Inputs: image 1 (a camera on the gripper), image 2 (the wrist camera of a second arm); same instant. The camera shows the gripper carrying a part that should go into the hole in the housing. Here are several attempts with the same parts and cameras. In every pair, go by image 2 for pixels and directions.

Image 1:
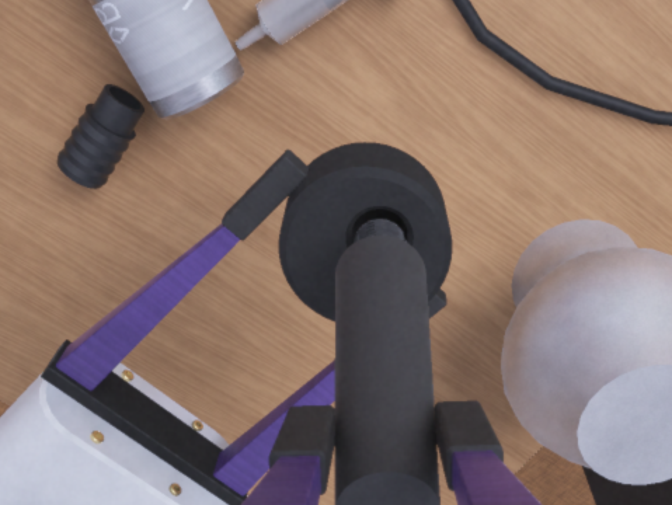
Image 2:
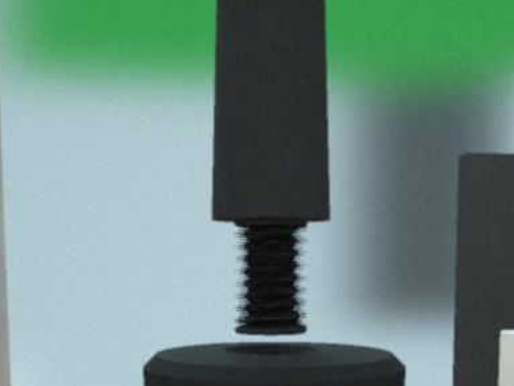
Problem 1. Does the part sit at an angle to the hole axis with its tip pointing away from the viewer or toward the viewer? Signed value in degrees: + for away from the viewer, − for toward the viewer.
0
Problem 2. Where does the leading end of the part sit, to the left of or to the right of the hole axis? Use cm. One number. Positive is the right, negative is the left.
0.00
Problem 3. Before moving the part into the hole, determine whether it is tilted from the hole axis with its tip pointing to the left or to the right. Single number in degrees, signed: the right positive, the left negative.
0
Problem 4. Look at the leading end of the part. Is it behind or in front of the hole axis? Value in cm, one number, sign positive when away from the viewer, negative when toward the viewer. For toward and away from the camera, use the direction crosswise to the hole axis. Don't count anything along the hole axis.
0.00
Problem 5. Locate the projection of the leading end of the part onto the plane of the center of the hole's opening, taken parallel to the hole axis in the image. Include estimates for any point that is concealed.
[271, 349]
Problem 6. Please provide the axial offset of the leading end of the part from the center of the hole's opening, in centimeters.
0.35 cm

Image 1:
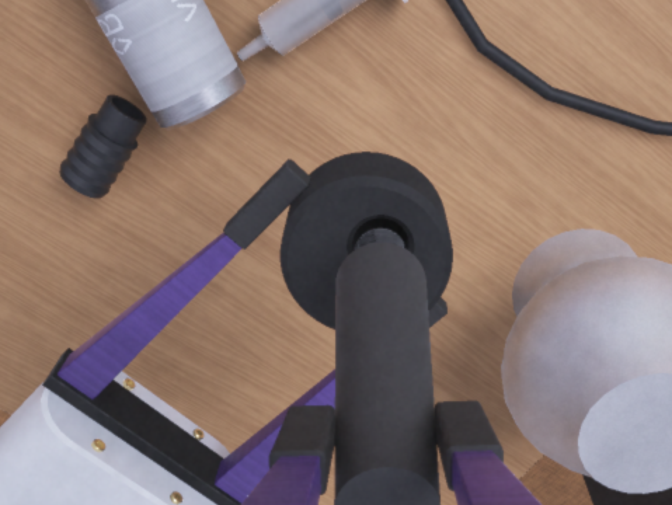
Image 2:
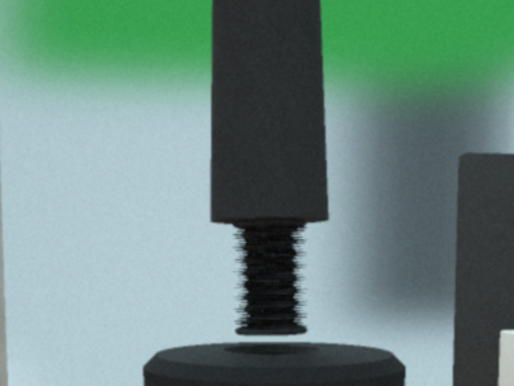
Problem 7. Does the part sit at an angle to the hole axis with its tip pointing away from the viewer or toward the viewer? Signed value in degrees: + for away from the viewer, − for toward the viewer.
-1
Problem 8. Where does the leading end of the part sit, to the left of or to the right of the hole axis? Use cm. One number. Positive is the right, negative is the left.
0.00
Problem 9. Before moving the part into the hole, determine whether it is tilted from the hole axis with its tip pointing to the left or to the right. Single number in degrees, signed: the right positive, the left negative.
1
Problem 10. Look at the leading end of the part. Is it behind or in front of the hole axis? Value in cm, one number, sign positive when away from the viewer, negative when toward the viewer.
-0.03
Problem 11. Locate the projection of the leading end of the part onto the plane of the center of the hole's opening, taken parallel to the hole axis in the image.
[271, 349]
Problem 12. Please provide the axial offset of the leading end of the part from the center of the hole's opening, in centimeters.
0.33 cm

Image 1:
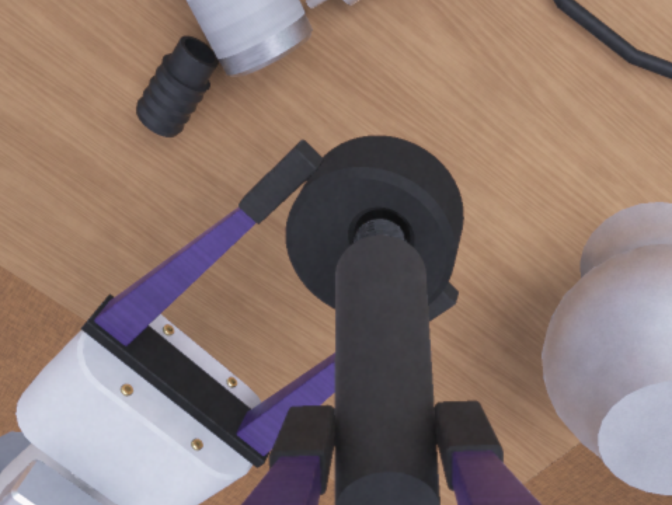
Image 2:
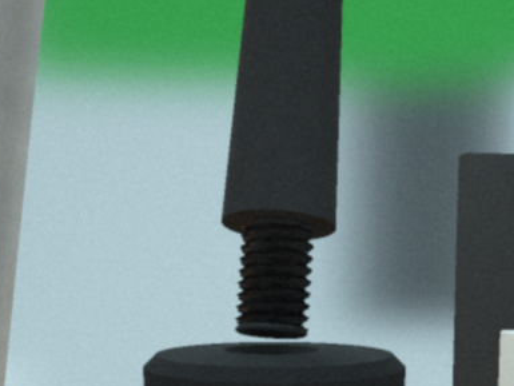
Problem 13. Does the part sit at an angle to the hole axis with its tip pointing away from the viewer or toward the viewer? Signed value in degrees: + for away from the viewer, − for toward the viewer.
-12
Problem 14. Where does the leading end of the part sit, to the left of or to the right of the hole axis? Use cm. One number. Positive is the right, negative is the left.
0.00
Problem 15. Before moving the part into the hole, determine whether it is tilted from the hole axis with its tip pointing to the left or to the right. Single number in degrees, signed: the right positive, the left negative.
-4
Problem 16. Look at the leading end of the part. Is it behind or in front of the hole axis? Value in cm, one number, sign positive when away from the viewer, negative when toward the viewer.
0.02
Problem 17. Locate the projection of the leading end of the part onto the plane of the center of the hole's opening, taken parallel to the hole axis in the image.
[271, 349]
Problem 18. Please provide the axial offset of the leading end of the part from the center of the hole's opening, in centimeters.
0.31 cm

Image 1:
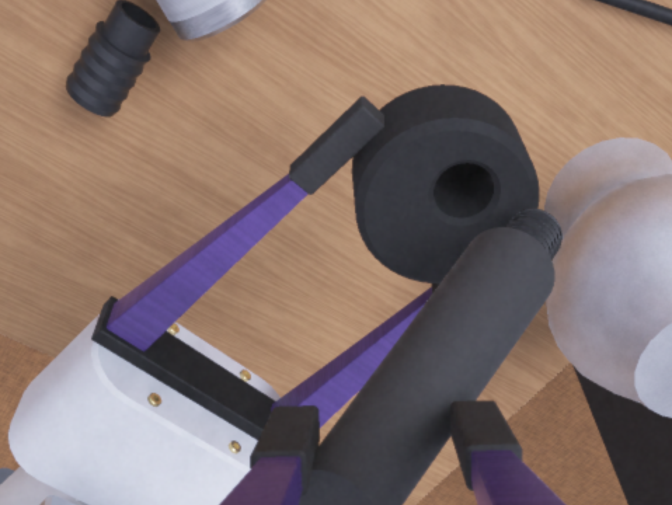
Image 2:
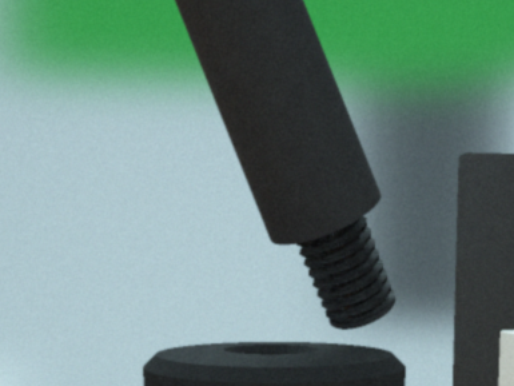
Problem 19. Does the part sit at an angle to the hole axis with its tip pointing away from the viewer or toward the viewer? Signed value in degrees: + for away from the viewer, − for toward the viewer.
21
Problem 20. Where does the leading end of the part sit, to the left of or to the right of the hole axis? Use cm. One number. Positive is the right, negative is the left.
1.97
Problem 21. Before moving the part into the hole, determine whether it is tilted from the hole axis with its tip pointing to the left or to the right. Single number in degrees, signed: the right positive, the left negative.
22
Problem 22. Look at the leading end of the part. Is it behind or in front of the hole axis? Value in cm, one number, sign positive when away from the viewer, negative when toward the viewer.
0.87
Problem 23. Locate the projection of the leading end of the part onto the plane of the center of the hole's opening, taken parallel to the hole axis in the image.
[362, 345]
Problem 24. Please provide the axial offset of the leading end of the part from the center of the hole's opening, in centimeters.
0.75 cm

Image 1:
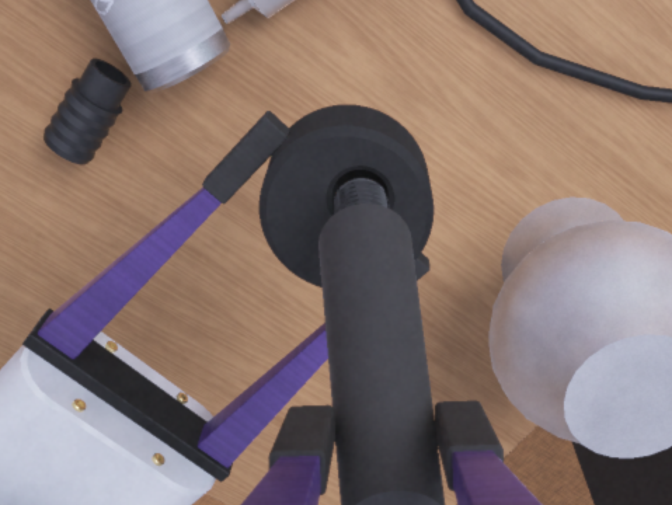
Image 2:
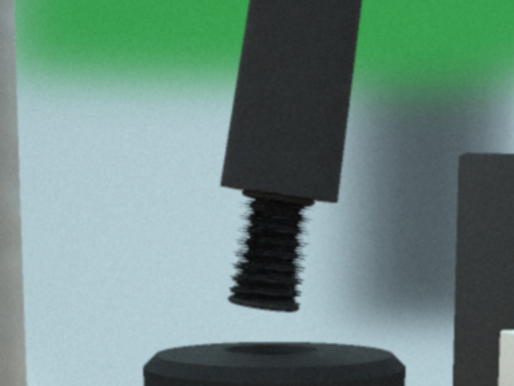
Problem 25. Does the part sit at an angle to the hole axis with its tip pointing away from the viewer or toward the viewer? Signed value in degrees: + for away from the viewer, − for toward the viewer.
4
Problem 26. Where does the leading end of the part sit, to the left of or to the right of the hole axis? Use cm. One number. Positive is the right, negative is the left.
-0.16
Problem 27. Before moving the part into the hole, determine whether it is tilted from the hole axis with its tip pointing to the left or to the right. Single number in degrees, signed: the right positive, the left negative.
-8
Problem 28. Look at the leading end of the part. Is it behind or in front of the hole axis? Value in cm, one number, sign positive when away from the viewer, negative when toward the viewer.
0.20
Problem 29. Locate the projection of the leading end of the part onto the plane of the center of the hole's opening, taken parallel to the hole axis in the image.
[263, 348]
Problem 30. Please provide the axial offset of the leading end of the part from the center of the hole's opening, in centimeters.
0.90 cm
